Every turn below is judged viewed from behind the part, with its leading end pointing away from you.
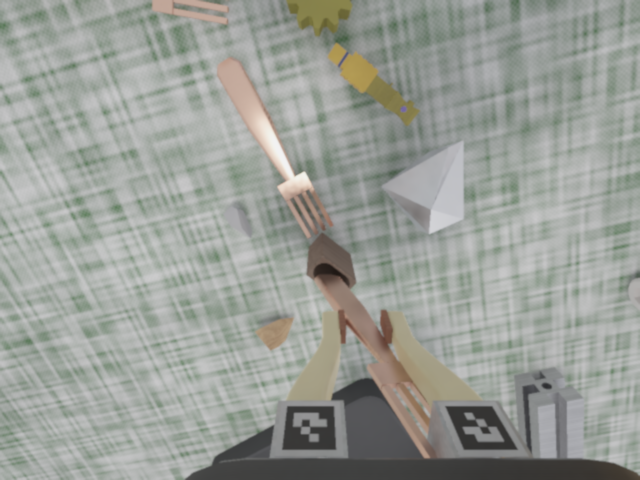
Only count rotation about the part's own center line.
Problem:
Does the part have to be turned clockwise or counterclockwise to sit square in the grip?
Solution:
counterclockwise
